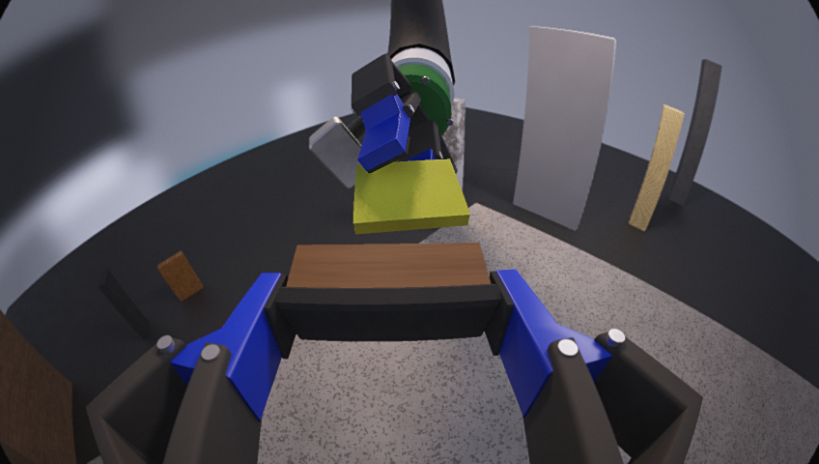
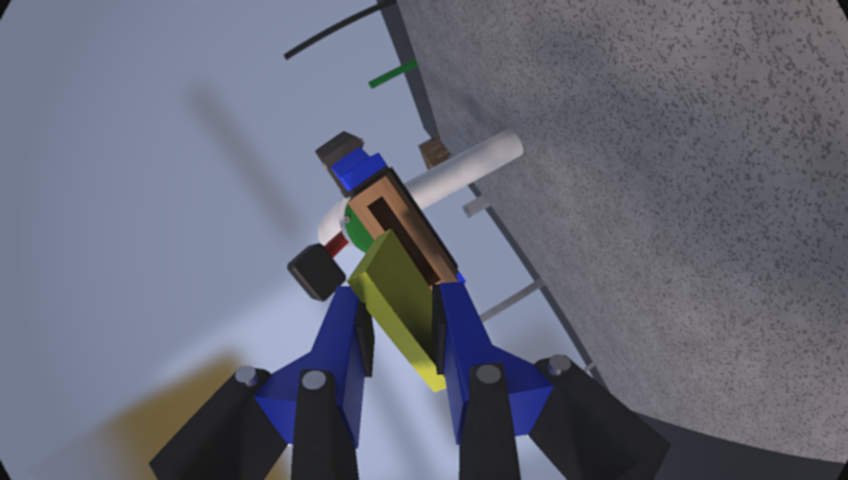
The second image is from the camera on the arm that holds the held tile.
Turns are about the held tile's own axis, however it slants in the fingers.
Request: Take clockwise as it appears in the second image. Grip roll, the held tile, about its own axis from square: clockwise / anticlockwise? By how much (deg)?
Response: 30 degrees anticlockwise

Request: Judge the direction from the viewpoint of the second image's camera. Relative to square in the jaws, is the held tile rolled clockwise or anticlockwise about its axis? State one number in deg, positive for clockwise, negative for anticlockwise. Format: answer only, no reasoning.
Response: -30

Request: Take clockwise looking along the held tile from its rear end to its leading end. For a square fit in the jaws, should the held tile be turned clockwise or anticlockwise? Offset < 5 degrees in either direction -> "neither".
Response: Clockwise

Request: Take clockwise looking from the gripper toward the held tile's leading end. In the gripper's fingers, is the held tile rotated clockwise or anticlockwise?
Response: Anticlockwise
